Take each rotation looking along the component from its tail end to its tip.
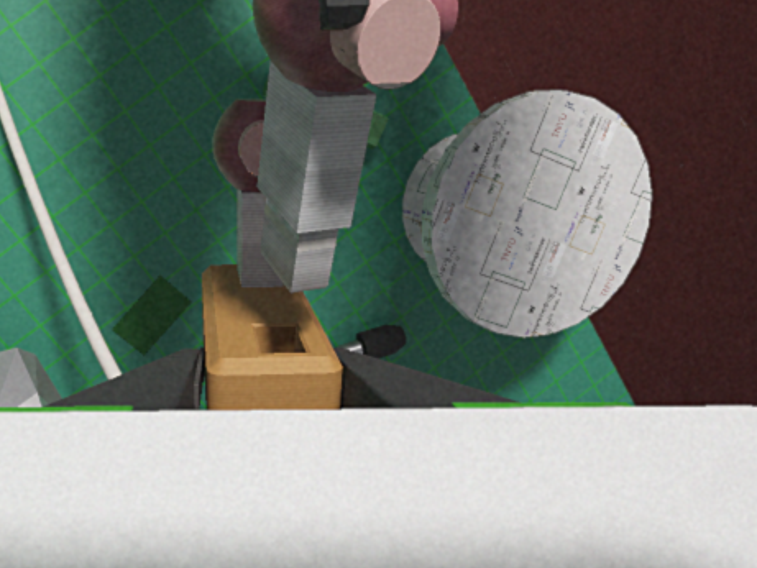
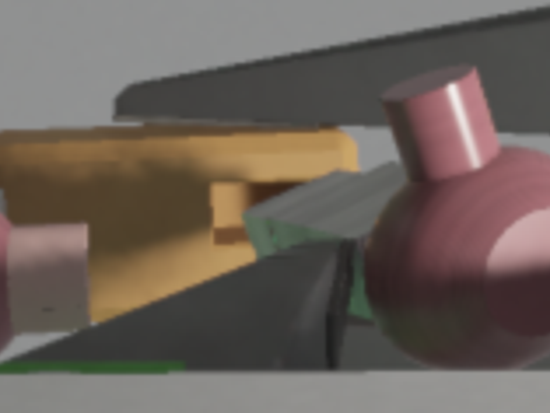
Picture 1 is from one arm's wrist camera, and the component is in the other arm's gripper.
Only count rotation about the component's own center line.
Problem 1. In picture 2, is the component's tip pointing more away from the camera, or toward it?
Away

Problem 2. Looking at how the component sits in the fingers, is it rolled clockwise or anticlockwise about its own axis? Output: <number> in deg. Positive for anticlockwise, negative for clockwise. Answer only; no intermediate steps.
20
